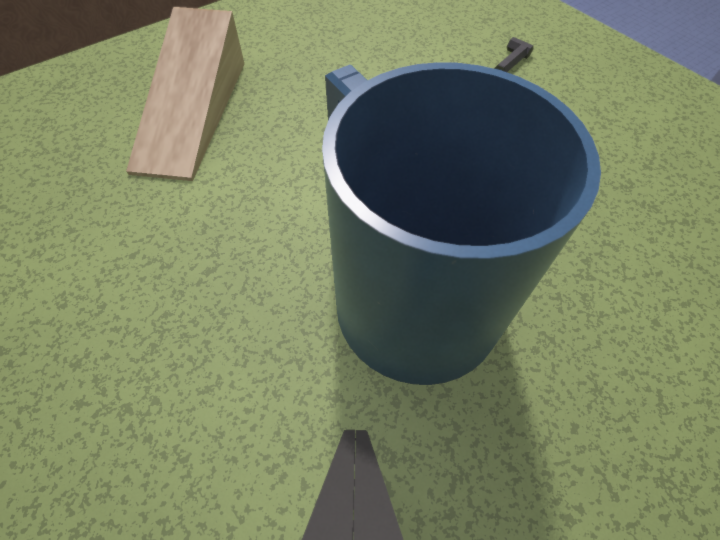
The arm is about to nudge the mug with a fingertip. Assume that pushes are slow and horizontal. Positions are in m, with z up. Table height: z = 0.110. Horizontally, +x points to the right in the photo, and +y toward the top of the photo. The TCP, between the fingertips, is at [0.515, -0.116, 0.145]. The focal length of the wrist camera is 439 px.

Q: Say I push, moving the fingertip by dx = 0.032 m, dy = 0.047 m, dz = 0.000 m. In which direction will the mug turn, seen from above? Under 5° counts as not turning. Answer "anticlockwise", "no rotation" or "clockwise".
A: anticlockwise

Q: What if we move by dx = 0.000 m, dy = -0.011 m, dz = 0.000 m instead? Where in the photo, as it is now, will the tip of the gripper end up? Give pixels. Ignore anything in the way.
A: [355, 468]

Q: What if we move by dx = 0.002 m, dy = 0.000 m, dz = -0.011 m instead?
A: [359, 440]

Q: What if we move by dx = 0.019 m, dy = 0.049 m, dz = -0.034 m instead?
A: [396, 337]

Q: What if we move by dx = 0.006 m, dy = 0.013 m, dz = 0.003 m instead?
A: [372, 393]

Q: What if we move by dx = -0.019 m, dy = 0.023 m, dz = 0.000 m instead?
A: [304, 367]
